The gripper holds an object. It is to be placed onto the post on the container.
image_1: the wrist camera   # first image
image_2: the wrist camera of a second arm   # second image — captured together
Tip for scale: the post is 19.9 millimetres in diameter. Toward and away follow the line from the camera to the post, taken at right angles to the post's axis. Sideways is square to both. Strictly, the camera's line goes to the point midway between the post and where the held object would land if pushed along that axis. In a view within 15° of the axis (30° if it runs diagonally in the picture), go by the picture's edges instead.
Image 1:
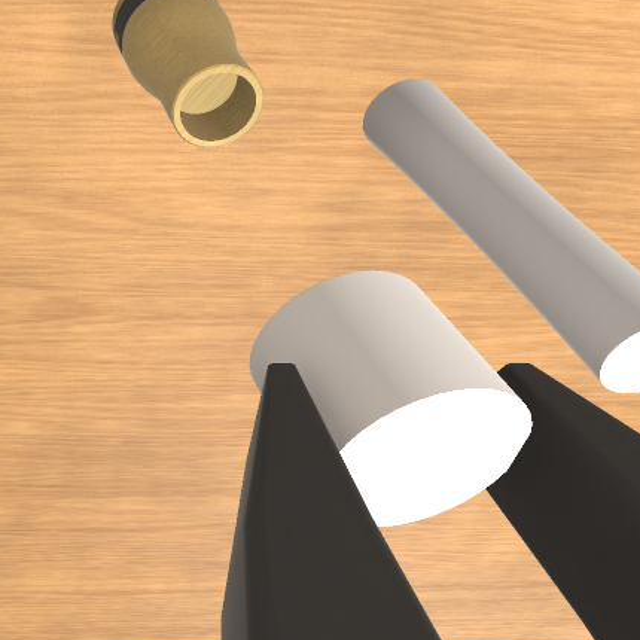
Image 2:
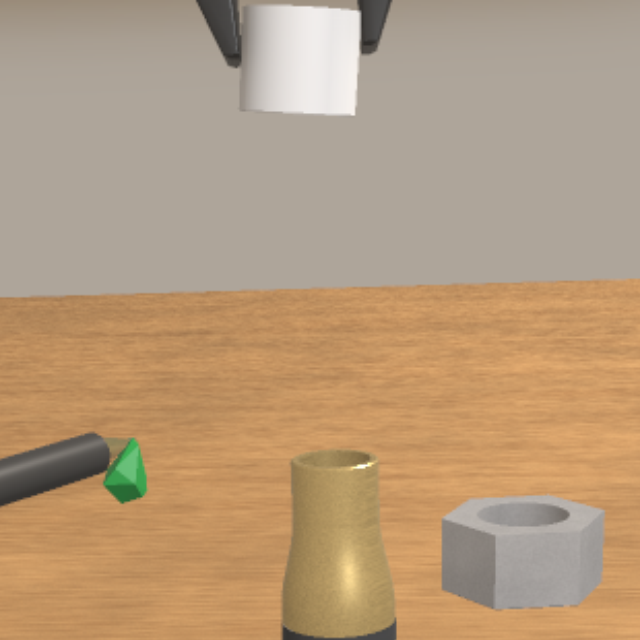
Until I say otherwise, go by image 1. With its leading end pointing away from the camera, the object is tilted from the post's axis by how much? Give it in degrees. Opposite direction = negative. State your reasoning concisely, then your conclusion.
If it were straight, the object would be seen about 51° from end-on
It's seen about 54° from end-on
Its back end leans 54 - 51 = 3° away from the camera, so its leading end points towards the camera
=> -3

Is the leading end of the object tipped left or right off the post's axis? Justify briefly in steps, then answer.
Leading end at [336, 340]
20 mm back along its center line: [423, 461]
If it were straight, that would be at [409, 462]
The difference has a component of 13.0 px right
At about 9.28 px/mm, that's 13.0 / 9.28 = 1.4 mm
Its back end leans asin(1.4 / 20) = 4° that way, so its leading end points left
=> Left

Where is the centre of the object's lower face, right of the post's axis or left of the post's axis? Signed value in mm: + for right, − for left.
-3.2

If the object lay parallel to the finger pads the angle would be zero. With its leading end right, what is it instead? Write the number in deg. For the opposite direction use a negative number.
-8

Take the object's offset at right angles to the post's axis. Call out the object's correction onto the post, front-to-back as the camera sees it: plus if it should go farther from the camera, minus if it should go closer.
+5.8 mm

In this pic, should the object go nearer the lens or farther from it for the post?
Farther
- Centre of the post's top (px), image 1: [218, 107]
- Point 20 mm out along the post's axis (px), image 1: [248, 155]
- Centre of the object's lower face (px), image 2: [296, 113]
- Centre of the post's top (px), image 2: [334, 458]
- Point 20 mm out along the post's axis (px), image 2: [332, 369]
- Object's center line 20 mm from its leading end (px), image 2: [302, 10]
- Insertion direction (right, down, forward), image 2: [0.04, 0.94, 0.34]
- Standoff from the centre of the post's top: 73.5 mm
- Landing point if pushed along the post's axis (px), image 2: [307, 456]
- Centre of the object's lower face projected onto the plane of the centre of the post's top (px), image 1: [192, 96]

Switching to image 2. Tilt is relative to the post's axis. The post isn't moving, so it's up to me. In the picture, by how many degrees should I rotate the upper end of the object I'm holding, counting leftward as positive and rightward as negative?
5°
